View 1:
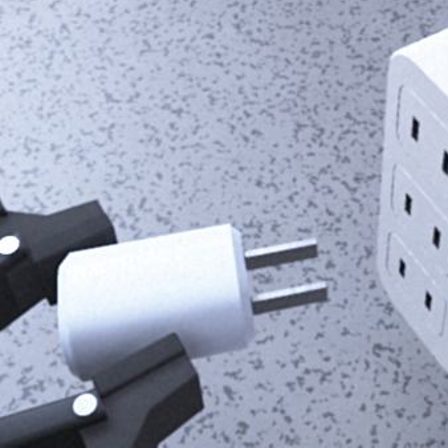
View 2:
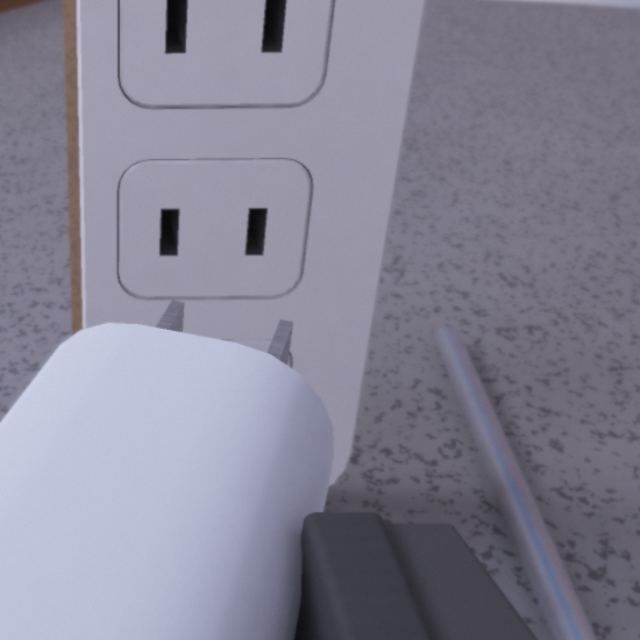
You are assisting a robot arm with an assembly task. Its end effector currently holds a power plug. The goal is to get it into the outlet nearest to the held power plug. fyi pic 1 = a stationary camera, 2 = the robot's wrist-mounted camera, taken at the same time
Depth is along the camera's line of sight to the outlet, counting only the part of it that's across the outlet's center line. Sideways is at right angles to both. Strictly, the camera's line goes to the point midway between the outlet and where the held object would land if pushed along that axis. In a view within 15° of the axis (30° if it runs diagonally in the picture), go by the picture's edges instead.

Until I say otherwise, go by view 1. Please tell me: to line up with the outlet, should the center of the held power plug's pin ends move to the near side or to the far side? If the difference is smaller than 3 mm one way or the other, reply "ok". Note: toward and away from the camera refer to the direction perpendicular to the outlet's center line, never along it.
ok
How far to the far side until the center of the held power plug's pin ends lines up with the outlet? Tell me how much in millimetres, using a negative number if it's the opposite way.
-0.4
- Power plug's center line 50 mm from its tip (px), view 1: [115, 309]
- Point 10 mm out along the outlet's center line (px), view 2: [221, 261]
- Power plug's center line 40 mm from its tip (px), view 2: [115, 575]
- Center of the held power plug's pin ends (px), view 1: [322, 268]
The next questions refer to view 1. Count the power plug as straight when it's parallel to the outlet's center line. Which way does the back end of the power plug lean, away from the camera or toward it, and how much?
Away from the camera, 12 degrees.
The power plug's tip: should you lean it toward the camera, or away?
away
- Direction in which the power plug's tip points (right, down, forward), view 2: [0.36, -0.48, 0.80]
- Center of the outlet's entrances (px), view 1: [422, 220]
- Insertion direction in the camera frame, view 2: [0.00, -0.49, 0.87]
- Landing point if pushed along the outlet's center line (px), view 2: [203, 230]
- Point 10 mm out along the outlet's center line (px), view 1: [390, 237]
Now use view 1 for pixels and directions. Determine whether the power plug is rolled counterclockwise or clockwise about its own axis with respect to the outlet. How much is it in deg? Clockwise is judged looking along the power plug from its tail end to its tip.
Clockwise, 1°
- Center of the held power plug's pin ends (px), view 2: [230, 332]
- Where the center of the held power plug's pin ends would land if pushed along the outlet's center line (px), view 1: [419, 216]
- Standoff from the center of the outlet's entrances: 29.6 mm
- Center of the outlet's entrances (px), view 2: [212, 232]
